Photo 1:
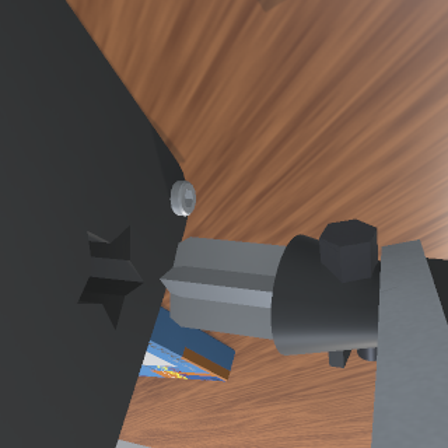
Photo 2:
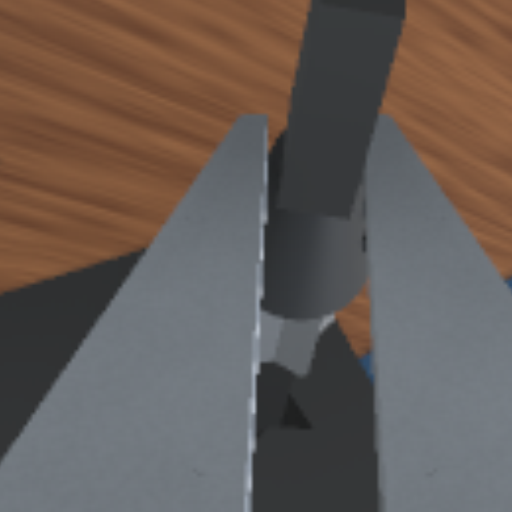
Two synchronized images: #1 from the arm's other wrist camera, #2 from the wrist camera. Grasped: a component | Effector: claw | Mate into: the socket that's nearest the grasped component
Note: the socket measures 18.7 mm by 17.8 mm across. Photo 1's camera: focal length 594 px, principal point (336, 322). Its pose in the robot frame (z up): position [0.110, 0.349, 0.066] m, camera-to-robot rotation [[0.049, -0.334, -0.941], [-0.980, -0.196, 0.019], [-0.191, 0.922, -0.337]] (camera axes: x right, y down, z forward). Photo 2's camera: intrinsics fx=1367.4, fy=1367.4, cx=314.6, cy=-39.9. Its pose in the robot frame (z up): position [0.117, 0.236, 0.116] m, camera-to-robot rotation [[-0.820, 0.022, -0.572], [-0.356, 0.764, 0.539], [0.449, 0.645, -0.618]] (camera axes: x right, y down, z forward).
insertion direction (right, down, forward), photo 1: [-0.96, -0.11, 0.24]
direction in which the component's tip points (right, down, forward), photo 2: [-0.15, 0.72, 0.68]
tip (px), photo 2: (275, 337)
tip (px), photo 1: (180, 281)
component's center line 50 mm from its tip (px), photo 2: (332, 98)
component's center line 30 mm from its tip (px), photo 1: (350, 301)

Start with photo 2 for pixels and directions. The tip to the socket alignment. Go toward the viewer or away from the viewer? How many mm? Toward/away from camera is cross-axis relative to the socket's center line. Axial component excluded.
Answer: toward, 3 mm
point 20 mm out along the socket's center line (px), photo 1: (220, 286)
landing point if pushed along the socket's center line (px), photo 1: (123, 275)
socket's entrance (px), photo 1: (112, 274)
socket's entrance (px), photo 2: (251, 394)
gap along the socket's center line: 11 mm
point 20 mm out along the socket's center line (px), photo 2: (270, 314)

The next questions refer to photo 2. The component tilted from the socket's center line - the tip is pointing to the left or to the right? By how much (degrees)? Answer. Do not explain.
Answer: 0°
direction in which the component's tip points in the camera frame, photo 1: [-0.96, -0.12, 0.26]

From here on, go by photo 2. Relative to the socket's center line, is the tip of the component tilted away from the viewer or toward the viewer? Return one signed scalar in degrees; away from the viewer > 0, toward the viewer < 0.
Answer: 1
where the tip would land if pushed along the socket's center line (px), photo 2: (265, 380)
